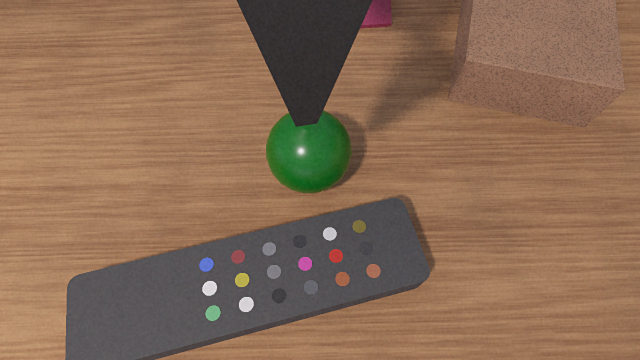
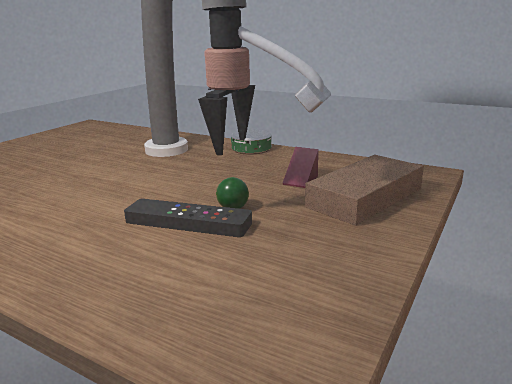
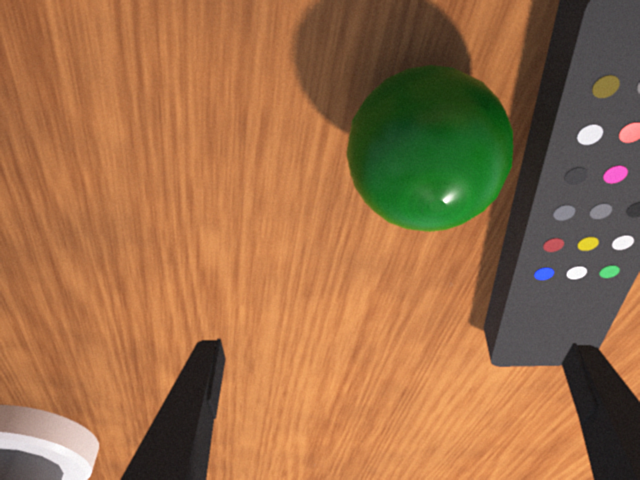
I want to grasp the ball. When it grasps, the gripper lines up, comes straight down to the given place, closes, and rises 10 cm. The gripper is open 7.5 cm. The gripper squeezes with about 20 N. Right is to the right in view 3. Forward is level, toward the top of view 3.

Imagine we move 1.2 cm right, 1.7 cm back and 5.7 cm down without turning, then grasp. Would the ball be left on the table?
Yes

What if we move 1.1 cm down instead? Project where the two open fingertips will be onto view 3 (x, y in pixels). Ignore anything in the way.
[230, 307] and [552, 311]

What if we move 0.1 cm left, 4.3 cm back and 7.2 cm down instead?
[263, 243] and [469, 245]
